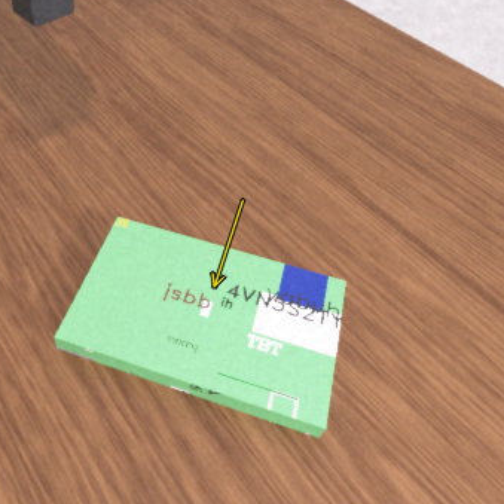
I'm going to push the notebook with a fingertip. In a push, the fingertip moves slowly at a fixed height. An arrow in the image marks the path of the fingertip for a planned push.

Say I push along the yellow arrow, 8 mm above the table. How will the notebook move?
It slides along with almost no turn.
